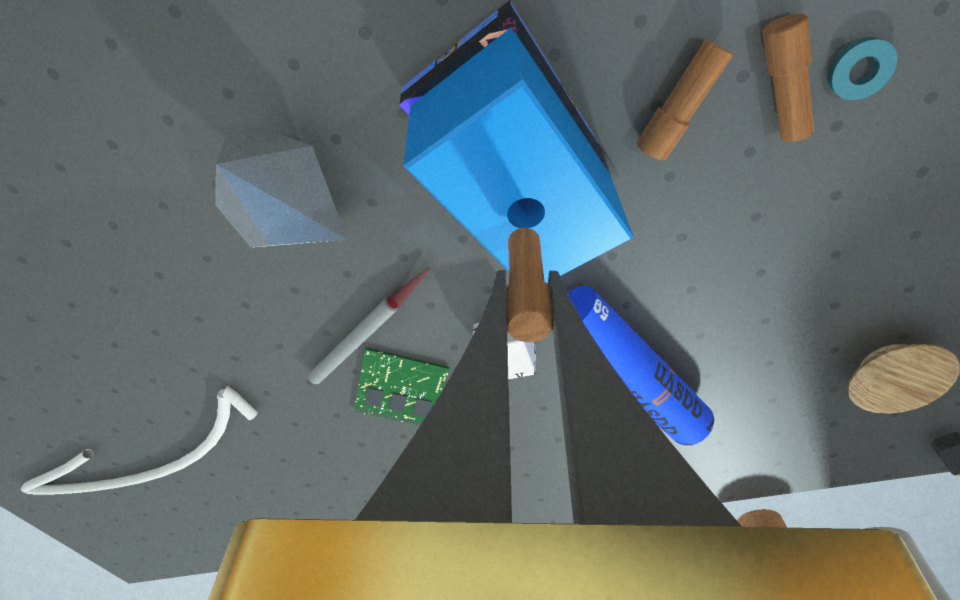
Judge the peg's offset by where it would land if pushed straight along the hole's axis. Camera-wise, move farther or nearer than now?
Nearer

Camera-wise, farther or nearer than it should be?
Farther

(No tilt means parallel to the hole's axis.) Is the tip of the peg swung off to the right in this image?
Yes.

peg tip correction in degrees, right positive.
-3

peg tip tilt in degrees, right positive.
3

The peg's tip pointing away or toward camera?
away

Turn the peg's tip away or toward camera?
toward

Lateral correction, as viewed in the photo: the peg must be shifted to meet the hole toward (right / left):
Right
